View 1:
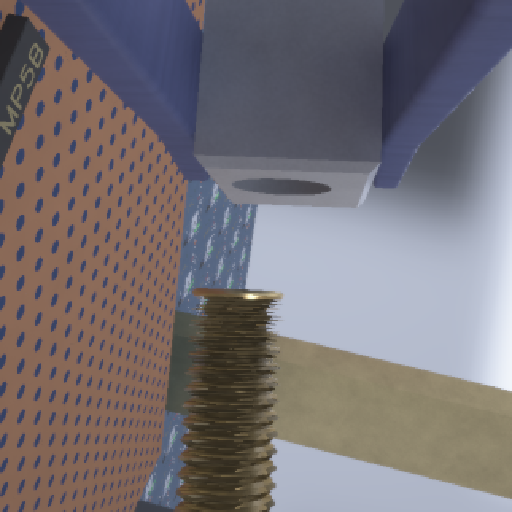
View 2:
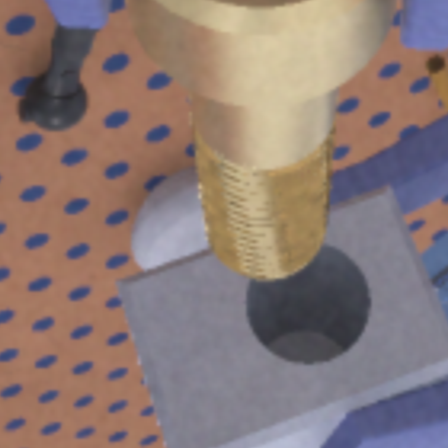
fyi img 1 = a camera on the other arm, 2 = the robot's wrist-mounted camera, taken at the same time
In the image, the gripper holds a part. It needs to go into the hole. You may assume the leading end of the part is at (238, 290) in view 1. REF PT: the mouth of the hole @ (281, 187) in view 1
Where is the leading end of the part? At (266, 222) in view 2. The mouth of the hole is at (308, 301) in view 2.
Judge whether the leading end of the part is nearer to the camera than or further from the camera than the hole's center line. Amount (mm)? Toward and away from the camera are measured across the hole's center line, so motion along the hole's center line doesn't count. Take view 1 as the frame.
5.1 mm further
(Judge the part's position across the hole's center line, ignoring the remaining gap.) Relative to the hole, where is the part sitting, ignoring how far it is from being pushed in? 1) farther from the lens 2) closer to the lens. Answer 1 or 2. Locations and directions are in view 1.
1
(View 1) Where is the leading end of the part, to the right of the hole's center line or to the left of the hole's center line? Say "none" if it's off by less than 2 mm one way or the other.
left
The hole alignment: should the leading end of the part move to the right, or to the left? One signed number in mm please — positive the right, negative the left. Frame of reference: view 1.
+7.9
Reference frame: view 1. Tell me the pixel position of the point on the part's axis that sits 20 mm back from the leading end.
(232, 390)
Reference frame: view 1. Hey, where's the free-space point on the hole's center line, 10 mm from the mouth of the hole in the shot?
(279, 234)
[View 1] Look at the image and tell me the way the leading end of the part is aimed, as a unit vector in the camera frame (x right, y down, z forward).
[0.04, -0.97, 0.24]
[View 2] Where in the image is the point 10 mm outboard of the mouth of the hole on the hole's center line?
(309, 283)
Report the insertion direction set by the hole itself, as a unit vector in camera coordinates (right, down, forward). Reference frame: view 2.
[-0.04, 0.50, 0.87]
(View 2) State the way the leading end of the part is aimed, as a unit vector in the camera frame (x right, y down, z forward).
[-0.04, 0.50, 0.87]
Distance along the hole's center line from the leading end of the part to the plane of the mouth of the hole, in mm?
21.6 mm
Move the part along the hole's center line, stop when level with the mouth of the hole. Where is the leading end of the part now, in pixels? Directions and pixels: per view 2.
(266, 266)
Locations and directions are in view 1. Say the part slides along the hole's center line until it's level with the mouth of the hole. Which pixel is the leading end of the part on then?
(244, 189)
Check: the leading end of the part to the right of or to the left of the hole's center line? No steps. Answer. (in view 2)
left
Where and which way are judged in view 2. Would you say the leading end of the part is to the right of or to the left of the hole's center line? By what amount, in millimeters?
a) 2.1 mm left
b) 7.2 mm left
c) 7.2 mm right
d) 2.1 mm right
b
